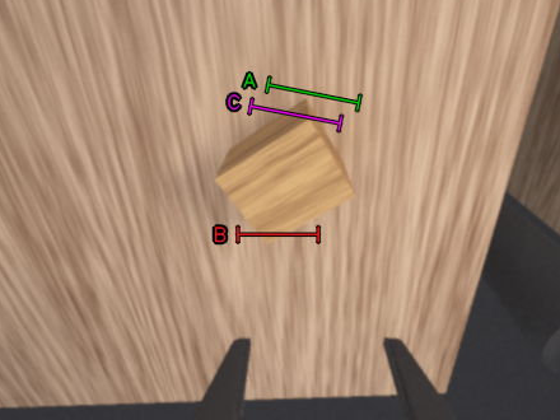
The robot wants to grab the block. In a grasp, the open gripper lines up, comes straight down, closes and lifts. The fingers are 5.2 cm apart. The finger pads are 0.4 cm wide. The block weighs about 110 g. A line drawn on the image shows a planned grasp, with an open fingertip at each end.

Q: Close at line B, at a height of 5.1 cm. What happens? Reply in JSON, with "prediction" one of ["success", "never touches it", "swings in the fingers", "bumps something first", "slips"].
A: {"prediction": "slips"}
